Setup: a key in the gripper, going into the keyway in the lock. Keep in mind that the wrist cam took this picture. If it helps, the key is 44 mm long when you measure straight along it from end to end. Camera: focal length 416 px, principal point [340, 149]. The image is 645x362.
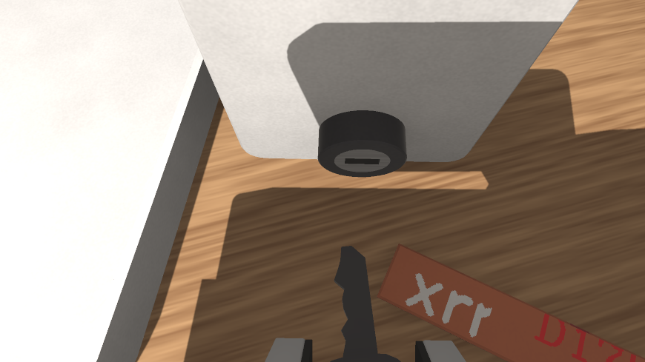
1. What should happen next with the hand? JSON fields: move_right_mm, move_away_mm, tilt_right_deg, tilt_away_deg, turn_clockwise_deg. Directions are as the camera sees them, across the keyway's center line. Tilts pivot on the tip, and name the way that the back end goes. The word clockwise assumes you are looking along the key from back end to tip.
{"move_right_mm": 3.8, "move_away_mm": -2.2, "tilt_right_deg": -7, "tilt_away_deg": 1, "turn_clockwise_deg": 1}
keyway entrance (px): [362, 161]
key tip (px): [346, 247]
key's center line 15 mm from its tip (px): [354, 316]
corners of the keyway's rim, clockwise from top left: [345, 158], [380, 159], [378, 164], [344, 163]
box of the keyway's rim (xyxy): [344, 158, 380, 164]
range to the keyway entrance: 10.3 cm
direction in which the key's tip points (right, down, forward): [-0.11, -0.89, 0.45]
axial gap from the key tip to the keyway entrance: 20.9 mm
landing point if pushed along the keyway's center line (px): [346, 164]
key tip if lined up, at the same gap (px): [363, 245]
